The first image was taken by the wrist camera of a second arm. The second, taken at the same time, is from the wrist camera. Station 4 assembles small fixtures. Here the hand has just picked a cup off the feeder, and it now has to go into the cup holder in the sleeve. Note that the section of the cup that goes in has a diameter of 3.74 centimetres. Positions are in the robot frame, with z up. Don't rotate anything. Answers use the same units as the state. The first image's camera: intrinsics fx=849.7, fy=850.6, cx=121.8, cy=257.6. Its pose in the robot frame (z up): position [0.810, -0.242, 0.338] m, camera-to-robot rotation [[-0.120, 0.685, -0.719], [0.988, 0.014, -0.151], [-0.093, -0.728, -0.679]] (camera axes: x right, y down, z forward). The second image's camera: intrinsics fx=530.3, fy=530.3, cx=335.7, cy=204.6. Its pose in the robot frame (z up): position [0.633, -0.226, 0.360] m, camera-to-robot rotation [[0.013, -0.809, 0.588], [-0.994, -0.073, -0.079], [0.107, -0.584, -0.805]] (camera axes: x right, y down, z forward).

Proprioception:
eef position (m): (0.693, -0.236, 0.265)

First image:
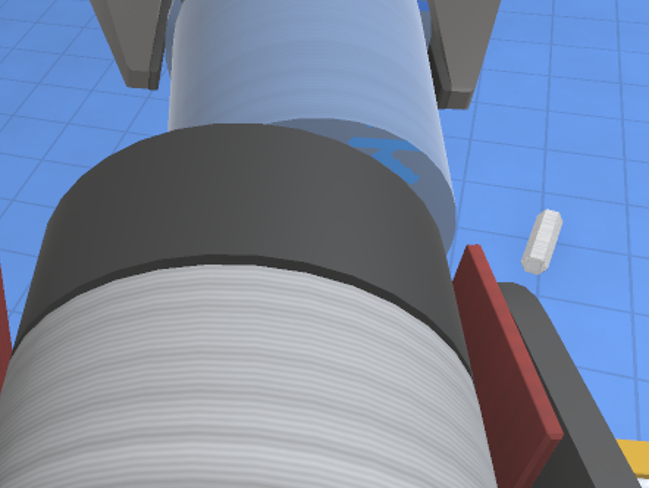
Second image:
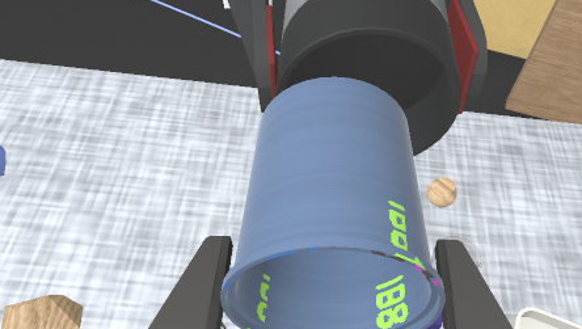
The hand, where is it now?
(0.693, -0.236, 0.265)

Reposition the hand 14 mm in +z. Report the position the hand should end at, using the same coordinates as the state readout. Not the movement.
(0.693, -0.236, 0.279)

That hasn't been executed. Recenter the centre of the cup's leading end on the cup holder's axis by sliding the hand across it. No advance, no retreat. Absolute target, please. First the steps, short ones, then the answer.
Now at (0.693, -0.236, 0.265)
Move by (0.000, -0.009, 0.001)
x: 0.693 + 0.000 = 0.693
y: -0.236 - 0.009 = -0.245
z: 0.265 + 0.001 = 0.266
Answer: (0.693, -0.245, 0.266)
